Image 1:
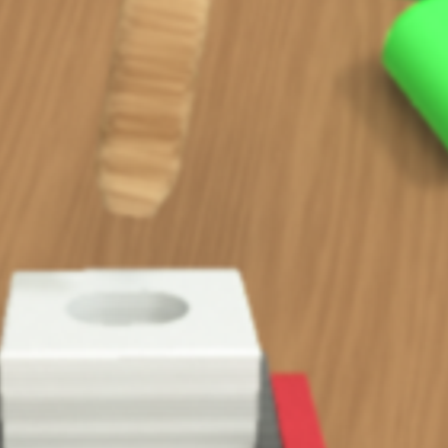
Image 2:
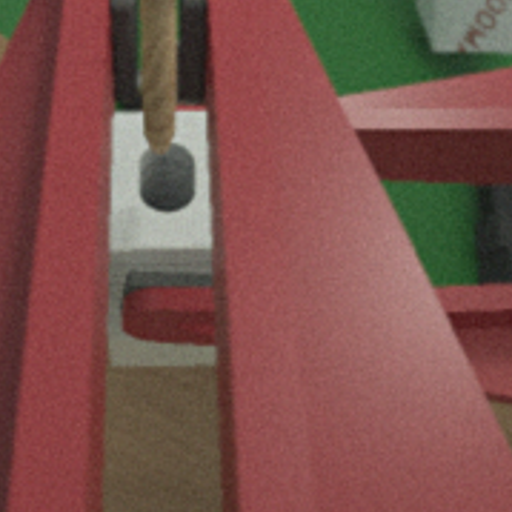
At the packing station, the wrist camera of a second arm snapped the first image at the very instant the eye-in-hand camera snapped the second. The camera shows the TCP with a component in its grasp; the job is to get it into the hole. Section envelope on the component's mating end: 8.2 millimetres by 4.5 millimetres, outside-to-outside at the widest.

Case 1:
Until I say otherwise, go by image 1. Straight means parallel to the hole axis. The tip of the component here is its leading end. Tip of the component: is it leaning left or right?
Left.
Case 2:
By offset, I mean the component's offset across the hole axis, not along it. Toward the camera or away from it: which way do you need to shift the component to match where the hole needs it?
Toward
